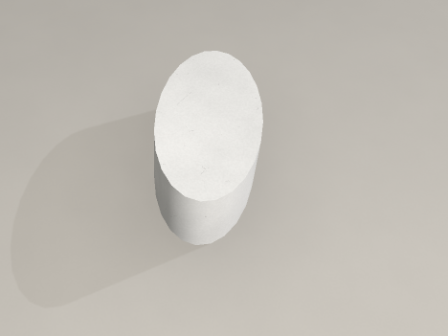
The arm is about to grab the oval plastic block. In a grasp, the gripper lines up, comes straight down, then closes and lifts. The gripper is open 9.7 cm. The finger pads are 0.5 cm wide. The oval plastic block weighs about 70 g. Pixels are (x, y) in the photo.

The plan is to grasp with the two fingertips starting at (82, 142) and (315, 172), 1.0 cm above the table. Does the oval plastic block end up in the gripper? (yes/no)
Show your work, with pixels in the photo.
Way in: clear.
The fingers overlap it by 1.9 cm from their tips.
Width at the pads: 4.1 cm
Once gripped, the pads press on it head-on.
Weight: about 70 g
Center of mass: (207, 140), 0.6 cm horizontally from the middle of where it's gripped
The pads can hold that.
Answer: yes
